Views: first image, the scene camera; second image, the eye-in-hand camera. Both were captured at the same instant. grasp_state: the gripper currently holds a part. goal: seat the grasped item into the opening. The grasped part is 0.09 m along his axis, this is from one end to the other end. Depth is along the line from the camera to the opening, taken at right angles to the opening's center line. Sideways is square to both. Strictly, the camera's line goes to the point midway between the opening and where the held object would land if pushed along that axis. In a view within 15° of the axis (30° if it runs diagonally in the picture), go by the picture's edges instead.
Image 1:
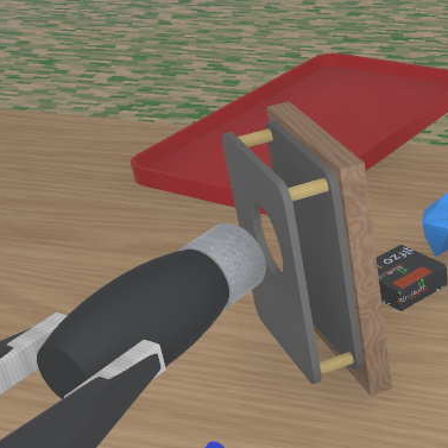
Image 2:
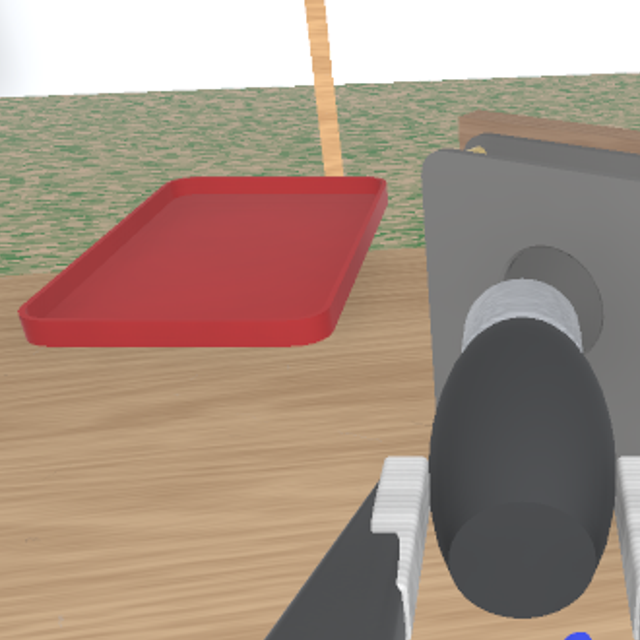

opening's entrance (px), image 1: (267, 240)
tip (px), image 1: (238, 254)
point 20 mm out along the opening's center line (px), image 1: (218, 255)
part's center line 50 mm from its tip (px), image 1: (149, 316)
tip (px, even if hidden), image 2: (522, 331)
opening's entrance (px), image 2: (548, 305)
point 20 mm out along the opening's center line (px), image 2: (506, 334)
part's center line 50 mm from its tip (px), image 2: (522, 435)
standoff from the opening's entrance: 12 mm
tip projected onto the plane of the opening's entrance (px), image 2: (546, 314)
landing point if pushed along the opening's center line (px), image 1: (267, 245)

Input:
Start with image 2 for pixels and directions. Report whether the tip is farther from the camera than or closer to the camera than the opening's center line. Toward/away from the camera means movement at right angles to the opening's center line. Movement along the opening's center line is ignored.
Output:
farther

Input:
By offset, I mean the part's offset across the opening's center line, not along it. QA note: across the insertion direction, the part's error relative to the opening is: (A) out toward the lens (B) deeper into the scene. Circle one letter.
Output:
B

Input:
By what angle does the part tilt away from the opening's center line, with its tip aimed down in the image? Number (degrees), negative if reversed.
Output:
-19

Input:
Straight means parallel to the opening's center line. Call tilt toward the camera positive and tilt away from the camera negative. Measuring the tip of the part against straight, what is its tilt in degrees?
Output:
-25°

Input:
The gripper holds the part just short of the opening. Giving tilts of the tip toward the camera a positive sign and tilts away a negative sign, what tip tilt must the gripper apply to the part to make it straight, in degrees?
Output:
+25°
